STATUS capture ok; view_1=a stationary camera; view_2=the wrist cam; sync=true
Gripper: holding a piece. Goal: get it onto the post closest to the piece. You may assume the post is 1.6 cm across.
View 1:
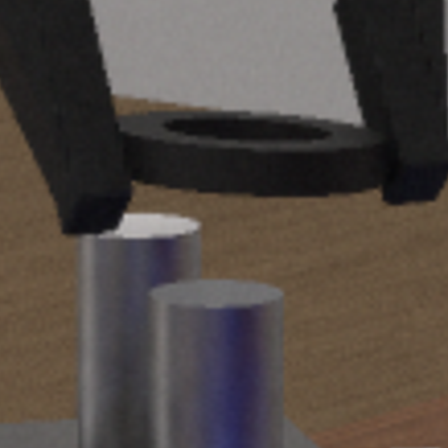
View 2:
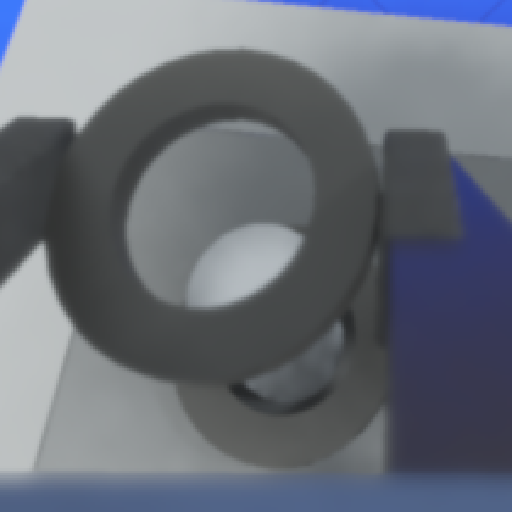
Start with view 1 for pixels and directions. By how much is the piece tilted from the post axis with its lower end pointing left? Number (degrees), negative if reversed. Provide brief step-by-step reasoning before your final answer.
Lower end at (244, 175)
10 mm back along its center line: (248, 91)
If it were straight, that would be at (243, 92)
The difference has a component of 4.7 px right
At about 8.44 px/mm, that's 4.7 / 8.44 = 0.6 mm
Its rear end leans asin(0.6 / 10) = 3° that way, so its lower end points left
Answer: +3
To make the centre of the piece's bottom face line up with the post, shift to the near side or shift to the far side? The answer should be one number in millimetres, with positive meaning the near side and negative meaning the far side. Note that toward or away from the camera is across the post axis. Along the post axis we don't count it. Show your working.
View 1: lower end at (244, 175), post at (216, 293)
View 2: lower end at (224, 213), post at (256, 293)
Let g be the gap along the axis, d the offset away from view 1's camera, and s the offset to the right in view 1
s ≈ 3.4 mm
In view 1 it looks 13.8 mm out along the axis: 0.98 g + 0.2 d = 13.8
In view 2 it looks 1.6 mm across the axis (right is positive): -0.84 d - 0.55 s = 1.6
Solving: g = 14.9 mm, d = -4.1 mm
Answer: -4.1
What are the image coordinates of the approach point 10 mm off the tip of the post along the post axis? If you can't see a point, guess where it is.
(215, 210)
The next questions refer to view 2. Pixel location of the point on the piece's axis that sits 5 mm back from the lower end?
(213, 200)
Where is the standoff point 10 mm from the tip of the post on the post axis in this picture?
(244, 274)
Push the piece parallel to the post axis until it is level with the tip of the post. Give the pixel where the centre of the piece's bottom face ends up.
(245, 248)
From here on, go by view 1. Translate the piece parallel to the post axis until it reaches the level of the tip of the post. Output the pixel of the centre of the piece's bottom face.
(244, 300)
